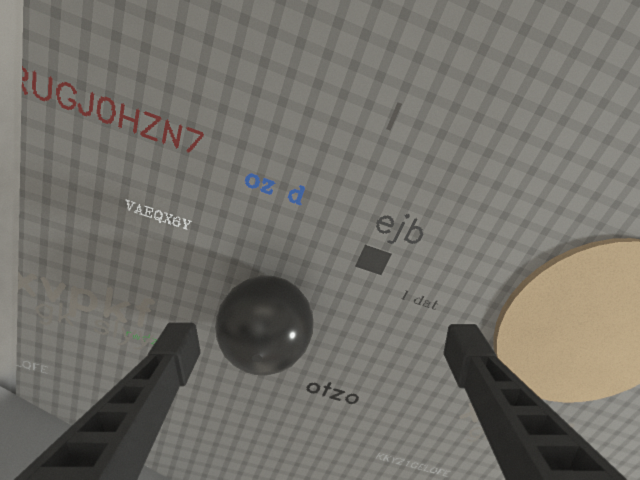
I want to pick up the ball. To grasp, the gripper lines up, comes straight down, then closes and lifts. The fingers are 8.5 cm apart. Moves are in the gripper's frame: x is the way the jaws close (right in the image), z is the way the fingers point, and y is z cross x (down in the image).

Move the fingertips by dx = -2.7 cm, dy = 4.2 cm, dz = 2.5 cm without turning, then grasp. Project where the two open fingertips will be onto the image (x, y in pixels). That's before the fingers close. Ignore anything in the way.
[171, 376] and [355, 377]

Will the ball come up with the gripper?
No
